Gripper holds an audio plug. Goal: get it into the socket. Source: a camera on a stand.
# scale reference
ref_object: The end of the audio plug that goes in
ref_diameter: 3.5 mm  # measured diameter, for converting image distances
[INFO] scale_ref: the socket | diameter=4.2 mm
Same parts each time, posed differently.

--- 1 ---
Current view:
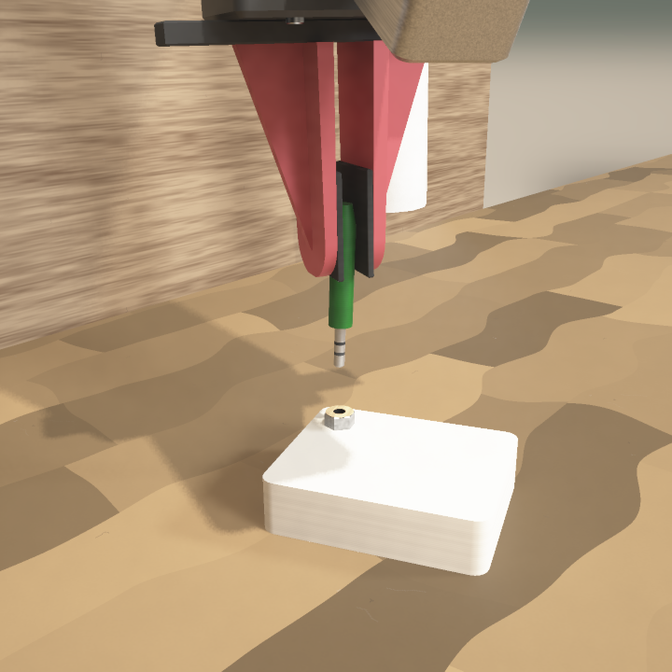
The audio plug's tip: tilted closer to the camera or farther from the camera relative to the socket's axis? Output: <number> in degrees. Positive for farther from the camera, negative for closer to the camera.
0
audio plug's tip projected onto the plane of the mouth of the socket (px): (339, 412)
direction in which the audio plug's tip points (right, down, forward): [-0.03, 0.94, 0.34]

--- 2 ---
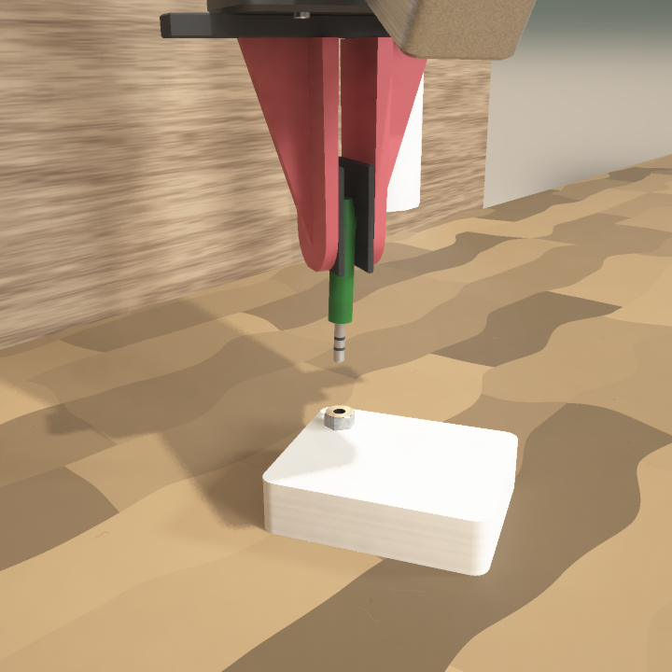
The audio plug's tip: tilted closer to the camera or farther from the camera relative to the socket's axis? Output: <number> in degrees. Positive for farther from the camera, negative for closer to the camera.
-1
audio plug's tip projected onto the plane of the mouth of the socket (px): (339, 411)
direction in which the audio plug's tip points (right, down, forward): [-0.03, 0.95, 0.32]

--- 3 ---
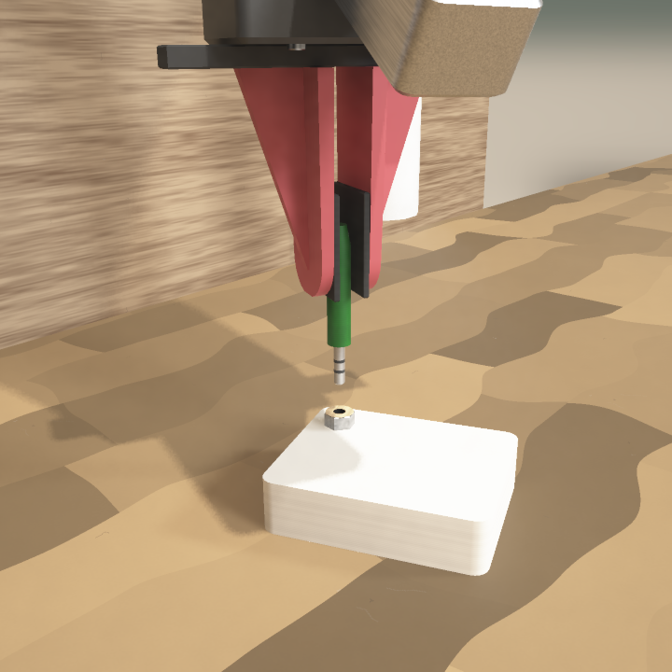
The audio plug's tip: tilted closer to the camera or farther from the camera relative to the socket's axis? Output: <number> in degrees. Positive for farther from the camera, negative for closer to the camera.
0
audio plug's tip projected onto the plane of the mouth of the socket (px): (339, 411)
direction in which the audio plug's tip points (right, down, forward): [0.01, 0.94, 0.34]

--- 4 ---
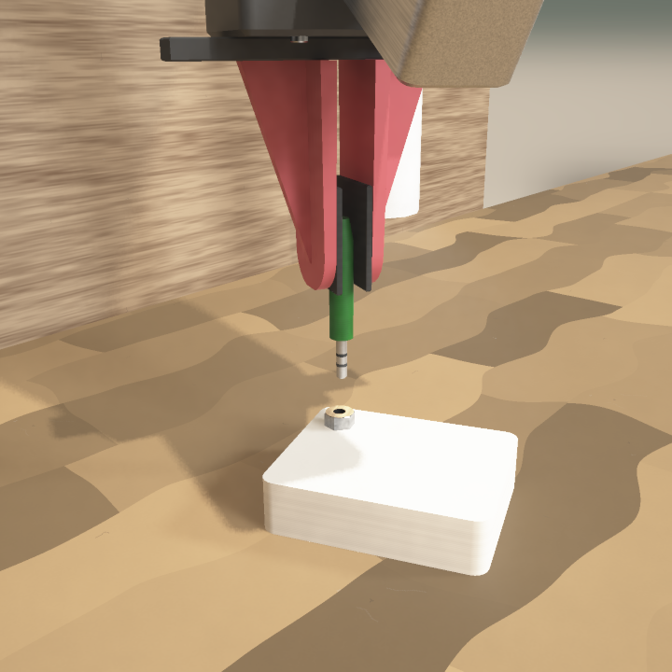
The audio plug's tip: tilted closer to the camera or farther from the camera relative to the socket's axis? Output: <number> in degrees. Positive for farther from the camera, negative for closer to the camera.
0
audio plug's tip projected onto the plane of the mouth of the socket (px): (341, 410)
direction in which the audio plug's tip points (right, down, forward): [0.01, 0.94, 0.34]

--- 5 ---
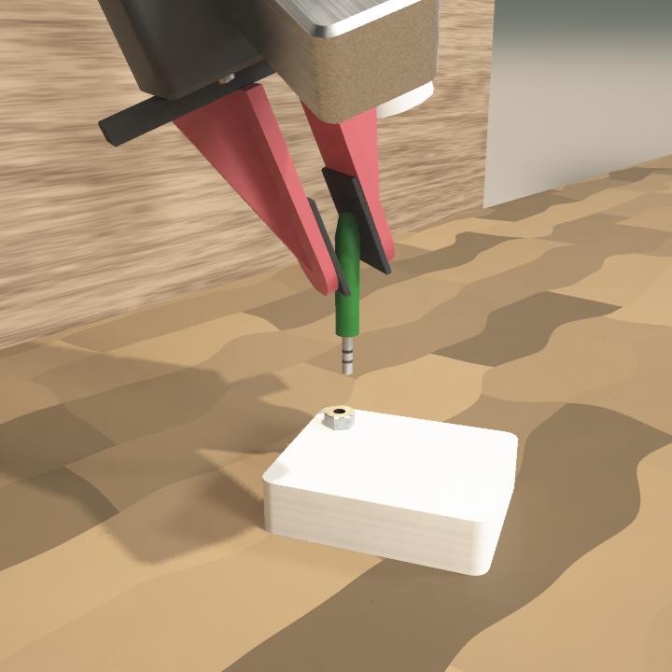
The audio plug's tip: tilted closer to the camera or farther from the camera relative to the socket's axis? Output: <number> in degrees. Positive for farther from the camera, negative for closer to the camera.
0
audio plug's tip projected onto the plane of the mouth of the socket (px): (347, 409)
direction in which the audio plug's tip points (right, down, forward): [0.01, 0.94, 0.34]

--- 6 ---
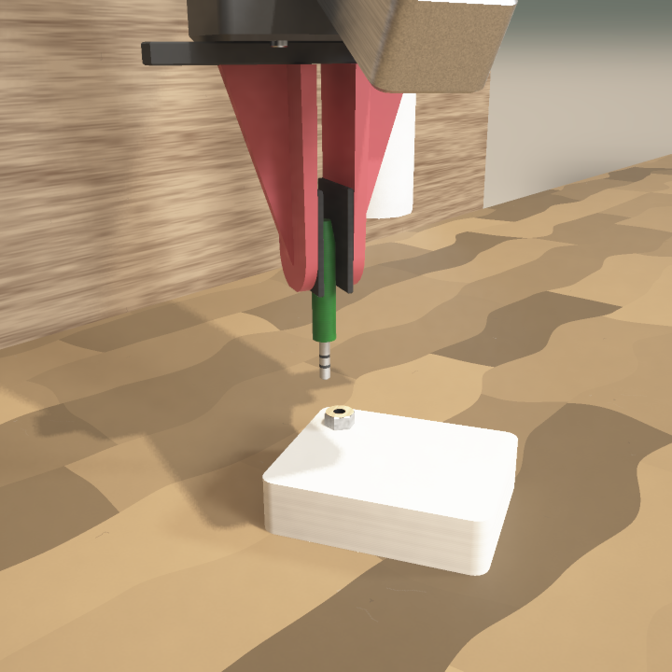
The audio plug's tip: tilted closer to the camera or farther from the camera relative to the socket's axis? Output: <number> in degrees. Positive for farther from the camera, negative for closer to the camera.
0
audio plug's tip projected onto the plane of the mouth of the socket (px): (325, 408)
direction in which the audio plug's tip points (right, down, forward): [0.01, 0.94, 0.33]

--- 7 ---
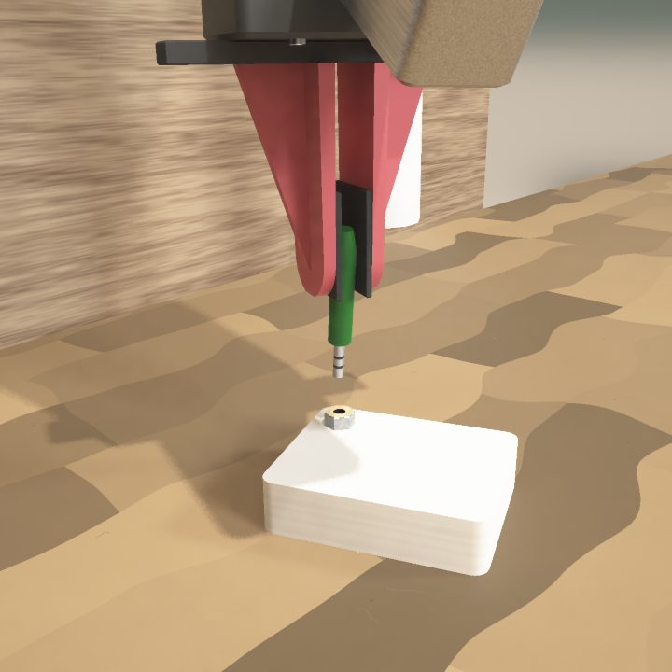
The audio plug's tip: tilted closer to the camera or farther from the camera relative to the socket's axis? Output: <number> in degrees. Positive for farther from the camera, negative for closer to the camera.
11
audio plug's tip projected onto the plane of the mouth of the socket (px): (338, 407)
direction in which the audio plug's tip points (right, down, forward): [-0.04, 0.86, 0.52]
